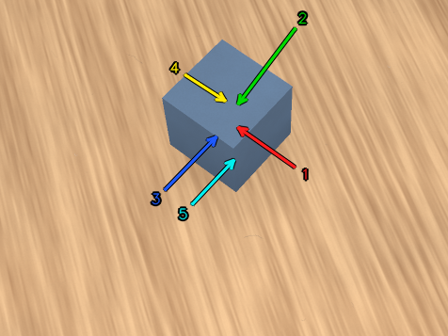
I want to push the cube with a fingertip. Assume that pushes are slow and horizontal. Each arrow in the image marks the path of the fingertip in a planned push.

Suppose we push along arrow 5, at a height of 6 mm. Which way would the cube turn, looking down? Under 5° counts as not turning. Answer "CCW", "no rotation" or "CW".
CCW
